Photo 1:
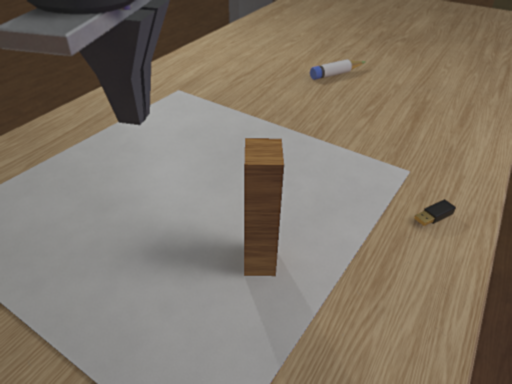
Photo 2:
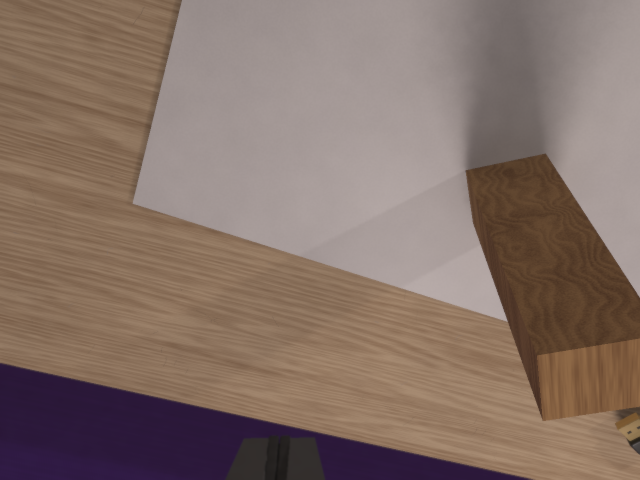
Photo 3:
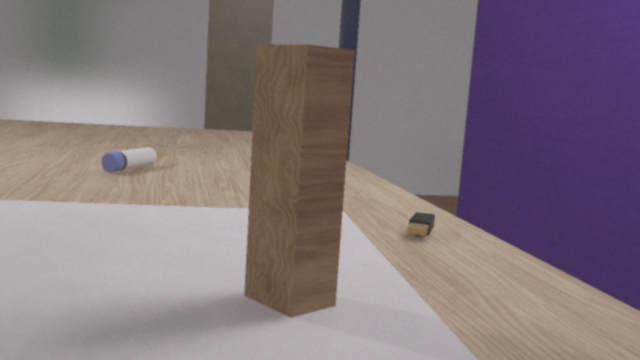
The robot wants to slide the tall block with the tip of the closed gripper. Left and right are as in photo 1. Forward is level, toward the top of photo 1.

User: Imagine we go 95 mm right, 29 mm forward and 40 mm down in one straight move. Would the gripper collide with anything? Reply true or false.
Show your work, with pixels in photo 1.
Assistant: Path of the gripper's tip: (134, 119) to (330, 160)
Height above the table: 167 mm to 127 mm
Nothing is in the way.
Answer: false
